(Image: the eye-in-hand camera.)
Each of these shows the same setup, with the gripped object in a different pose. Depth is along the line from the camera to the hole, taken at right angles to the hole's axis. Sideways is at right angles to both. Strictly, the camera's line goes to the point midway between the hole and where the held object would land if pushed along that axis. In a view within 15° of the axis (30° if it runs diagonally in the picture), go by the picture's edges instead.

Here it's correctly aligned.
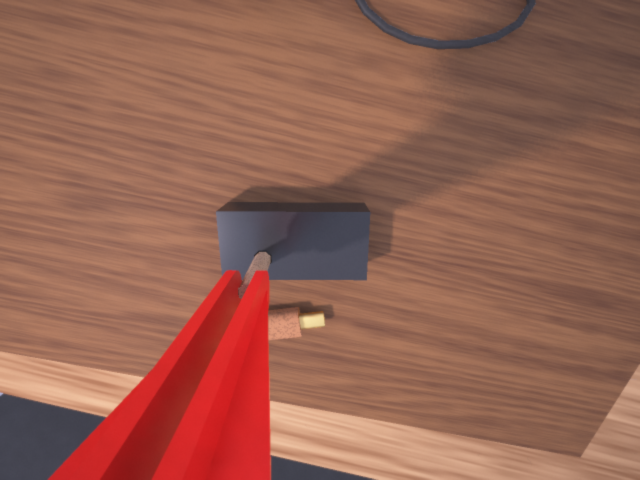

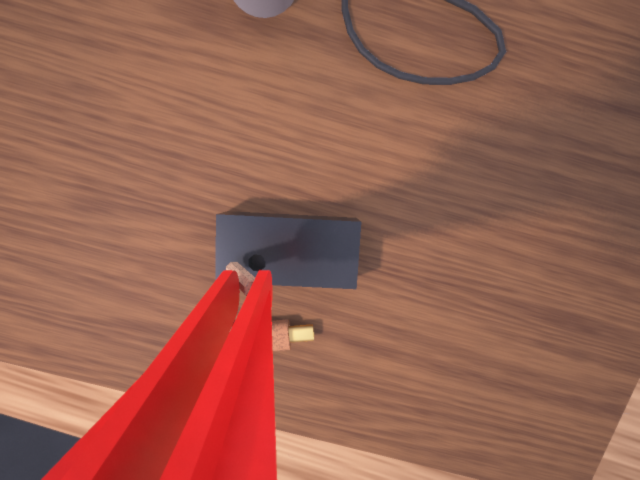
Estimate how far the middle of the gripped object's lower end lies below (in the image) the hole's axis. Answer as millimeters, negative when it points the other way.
1.3
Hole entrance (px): (256, 263)

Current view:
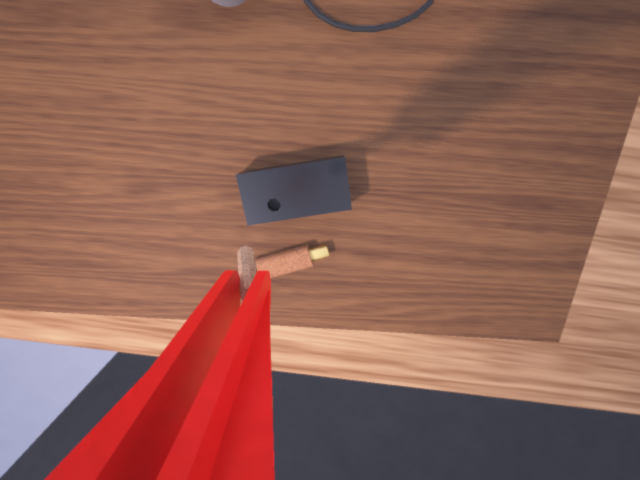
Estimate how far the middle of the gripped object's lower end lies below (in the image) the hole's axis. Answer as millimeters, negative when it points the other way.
9.4
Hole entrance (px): (273, 204)

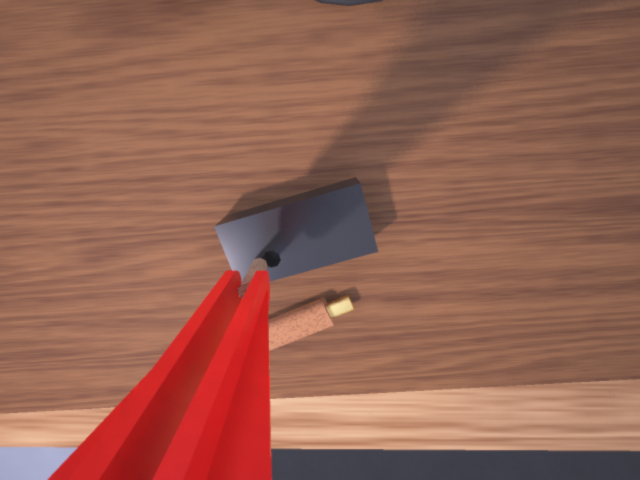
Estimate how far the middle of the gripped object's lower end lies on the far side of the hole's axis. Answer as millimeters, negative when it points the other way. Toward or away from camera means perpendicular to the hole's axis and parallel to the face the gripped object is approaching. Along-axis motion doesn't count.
4.9
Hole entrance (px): (271, 259)

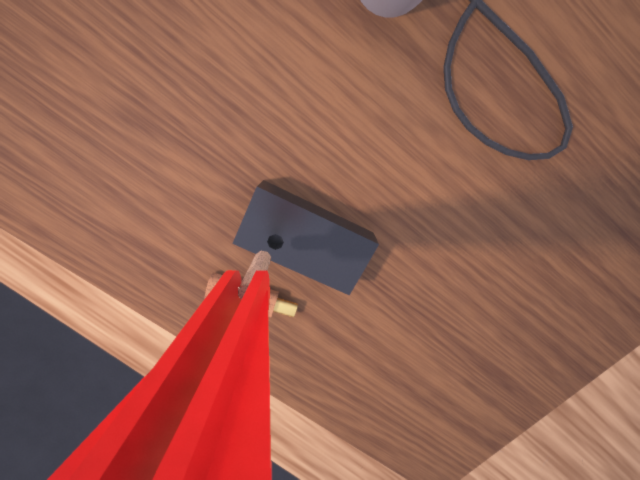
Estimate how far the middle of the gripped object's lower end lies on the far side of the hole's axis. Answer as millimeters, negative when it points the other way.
2.3
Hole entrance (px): (275, 242)

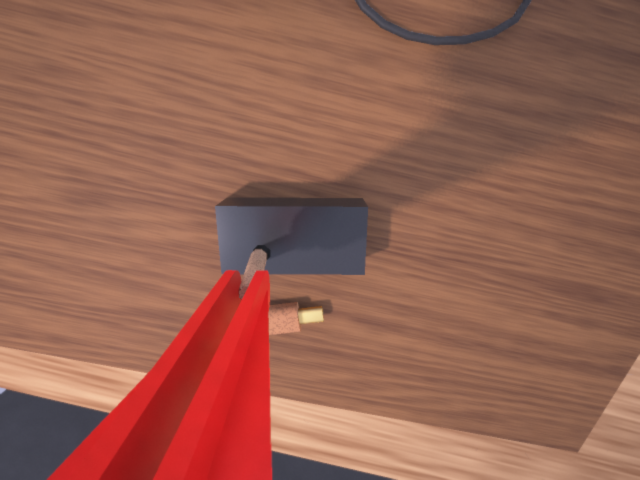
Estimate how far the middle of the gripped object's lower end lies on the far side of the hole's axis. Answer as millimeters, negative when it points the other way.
1.1
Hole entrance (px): (261, 253)

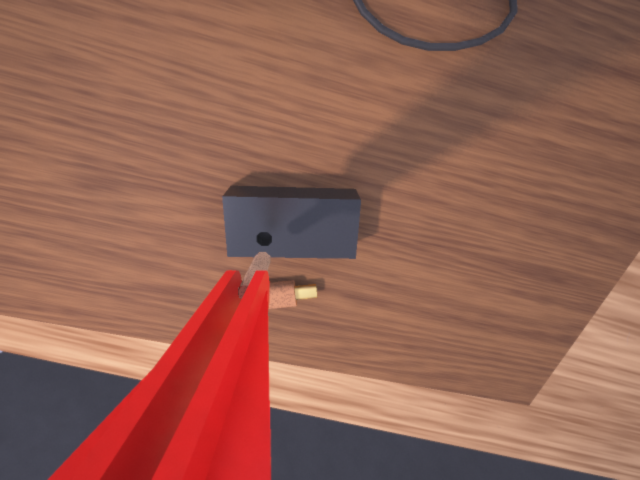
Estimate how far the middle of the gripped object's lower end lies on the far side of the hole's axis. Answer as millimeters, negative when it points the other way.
0.4
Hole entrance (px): (264, 239)

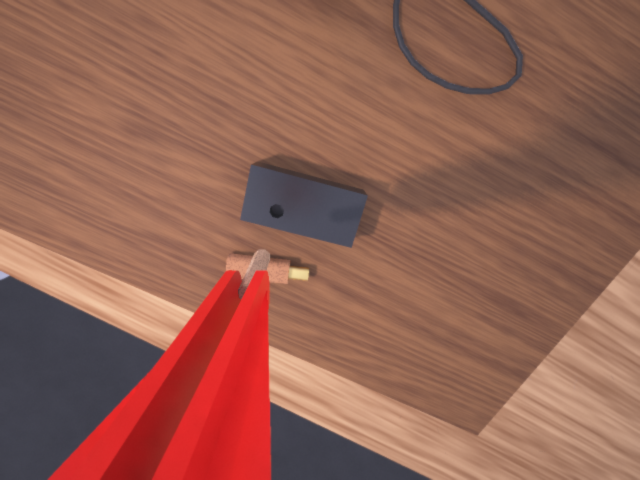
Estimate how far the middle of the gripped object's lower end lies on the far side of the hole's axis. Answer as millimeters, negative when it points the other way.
10.4
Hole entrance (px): (276, 211)
